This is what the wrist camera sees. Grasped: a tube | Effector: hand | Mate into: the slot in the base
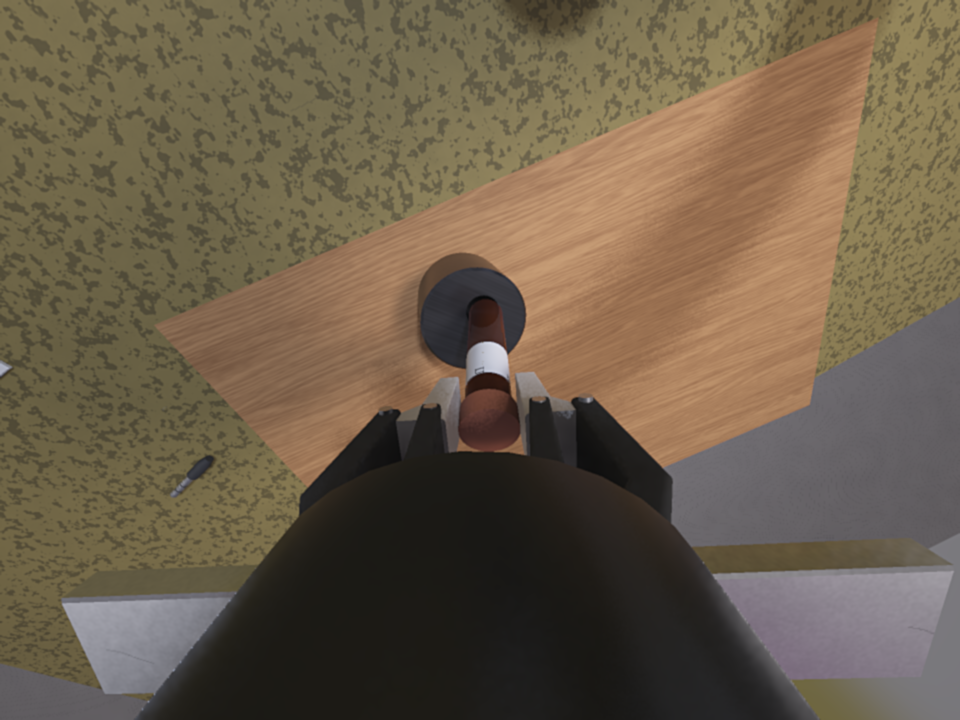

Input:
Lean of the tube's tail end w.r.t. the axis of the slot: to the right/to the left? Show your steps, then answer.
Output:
Tip at (485, 313)
50 mm back along its center line: (487, 359)
If it were straight, that would be at (505, 344)
The difference has a component of 17.4 px to the left
At about 1.86 px/mm, that's 17.4 / 1.86 = 9.4 mm
Its tail end leans asin(9.4 / 50) = 11° that way, so its tip points to the right
Answer: left
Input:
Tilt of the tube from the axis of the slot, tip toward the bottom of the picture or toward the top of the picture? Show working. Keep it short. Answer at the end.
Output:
Tip at (485, 313)
50 mm back along its center line: (487, 359)
If it were straight, that would be at (505, 344)
The difference has a component of 14.7 px toward the bottom of the picture
At about 1.72 px/mm, that's 14.7 / 1.72 = 8.5 mm
Its tail end leans asin(8.5 / 50) = 10° that way, so its tip points toward the top of the picture
Answer: up
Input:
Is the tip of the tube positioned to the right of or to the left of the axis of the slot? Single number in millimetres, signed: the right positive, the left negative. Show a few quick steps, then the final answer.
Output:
Tip at (485, 313), slot at (482, 311)
Gap along the axis ≈ 5.0 mm
Pushed straight in, it lands at (484, 311)
Its miss has a component of 1.5 px to the right
Scale that way ≈ 1.48 px/mm
Offset = 1.5 / 1.48 = 1.0 mm
Answer: 1.0
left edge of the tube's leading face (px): (470, 313)
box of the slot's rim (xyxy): [466, 295, 499, 327]
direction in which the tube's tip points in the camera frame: [0.00, -0.60, 0.80]
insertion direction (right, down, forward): [-0.19, -0.44, 0.88]
